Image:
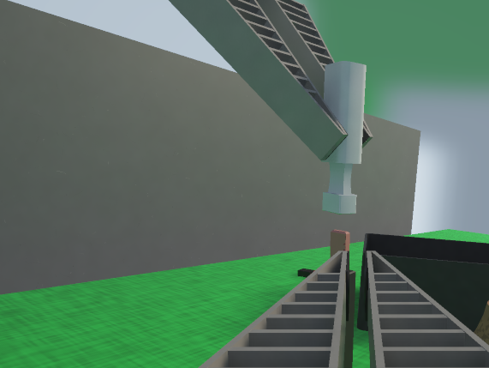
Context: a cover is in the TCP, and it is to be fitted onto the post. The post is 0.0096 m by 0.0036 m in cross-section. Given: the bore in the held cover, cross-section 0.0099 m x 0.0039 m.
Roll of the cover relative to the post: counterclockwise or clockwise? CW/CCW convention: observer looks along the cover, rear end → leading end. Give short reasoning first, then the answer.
Across its leading end, its midline runs from x=330, y=212 to x=346, y=211
Matched to the post, that would run from x=332, y=212 to x=344, y=211
So it's rolled about 21° clockwise
So: Clockwise
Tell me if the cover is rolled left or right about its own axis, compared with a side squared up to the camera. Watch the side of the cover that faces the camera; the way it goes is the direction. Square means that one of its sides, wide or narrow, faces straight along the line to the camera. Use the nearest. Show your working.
Across its leading end, its midline runs from x=330, y=212 to x=346, y=211
Square to the camera, that would run from x=328, y=211 to x=348, y=212
So it's rolled about 34° right
So: Right
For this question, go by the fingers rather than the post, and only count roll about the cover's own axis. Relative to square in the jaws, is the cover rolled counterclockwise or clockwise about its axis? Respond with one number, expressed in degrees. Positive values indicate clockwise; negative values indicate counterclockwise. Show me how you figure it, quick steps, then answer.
Across its leading end, its midline runs from x=330, y=212 to x=346, y=211
Square in the fingers, that would run from x=332, y=212 to x=344, y=211
So it's rolled about 21° clockwise
So: +21
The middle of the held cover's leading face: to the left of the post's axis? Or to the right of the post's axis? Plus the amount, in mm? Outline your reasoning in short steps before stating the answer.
Leading end at x=338, y=211, post at x=340, y=230
Gap along the axis ≈ 9.9 mm
Pushed straight on, it lands at x=338, y=231
Its miss has a component of 2.1 px left
Scale that way ≈ 1.97 px/mm
Offset = 2.1 / 1.97 = 1.1 mm
So: Left, 1.1 mm
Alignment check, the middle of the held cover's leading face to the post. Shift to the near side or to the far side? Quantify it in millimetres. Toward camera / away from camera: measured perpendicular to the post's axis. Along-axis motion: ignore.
Can't tell exactly from this view: probably between 5.0 mm to the near side and 7.0 mm to the far side. A closer look or another angle would help.
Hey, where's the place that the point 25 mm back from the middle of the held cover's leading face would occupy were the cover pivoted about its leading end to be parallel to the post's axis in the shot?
x=340, y=161
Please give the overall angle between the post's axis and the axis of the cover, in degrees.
2°
